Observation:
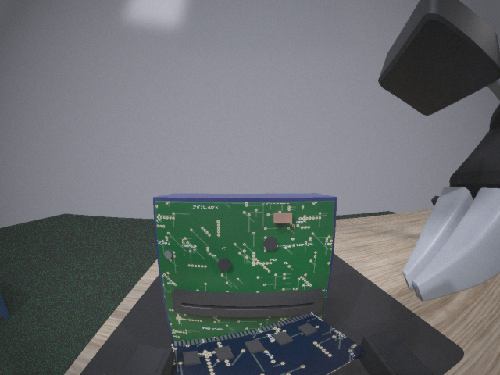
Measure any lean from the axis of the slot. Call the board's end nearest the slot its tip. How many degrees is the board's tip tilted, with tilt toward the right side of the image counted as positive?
-20°

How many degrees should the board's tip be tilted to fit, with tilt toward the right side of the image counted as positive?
20°

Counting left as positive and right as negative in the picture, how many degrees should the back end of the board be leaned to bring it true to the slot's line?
20°

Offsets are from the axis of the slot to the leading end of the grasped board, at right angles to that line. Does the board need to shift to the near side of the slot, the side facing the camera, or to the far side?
near

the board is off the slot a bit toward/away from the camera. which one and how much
away, 4 mm

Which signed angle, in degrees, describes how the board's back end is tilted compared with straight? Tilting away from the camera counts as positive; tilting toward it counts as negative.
-4°

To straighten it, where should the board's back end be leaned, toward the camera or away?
It should be leaned away from the camera.

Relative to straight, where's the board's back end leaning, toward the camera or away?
It's leaning toward the camera.
